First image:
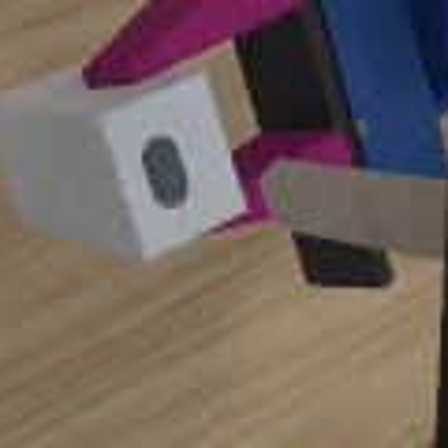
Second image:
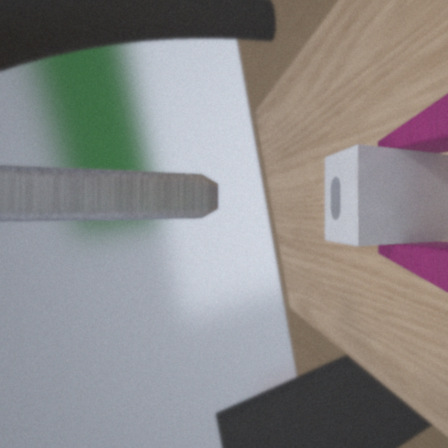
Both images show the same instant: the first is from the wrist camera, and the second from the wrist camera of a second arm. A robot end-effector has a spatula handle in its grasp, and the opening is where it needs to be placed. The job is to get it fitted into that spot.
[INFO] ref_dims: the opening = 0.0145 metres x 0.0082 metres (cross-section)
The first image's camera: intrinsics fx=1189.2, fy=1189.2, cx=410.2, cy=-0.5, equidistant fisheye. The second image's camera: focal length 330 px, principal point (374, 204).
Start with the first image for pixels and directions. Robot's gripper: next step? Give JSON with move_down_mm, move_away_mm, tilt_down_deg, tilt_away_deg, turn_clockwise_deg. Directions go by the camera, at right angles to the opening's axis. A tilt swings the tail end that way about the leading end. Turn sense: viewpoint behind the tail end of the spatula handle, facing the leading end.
{"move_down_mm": -0.1, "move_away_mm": 0.0, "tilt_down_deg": 0, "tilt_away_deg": 0, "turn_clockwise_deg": 0}
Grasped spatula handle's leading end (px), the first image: (271, 192)
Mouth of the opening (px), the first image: (165, 172)
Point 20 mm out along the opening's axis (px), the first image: (222, 182)
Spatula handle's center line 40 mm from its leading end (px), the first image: (438, 220)
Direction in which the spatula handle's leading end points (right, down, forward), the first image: [-0.67, 0.03, 0.74]
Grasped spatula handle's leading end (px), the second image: (217, 196)
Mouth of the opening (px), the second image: (335, 198)
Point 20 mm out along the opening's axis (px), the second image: (273, 197)
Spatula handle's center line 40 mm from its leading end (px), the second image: (13, 193)
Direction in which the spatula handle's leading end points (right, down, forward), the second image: [0.86, 0.00, 0.50]
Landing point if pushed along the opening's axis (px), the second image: (335, 198)
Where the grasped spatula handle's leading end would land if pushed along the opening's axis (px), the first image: (165, 173)
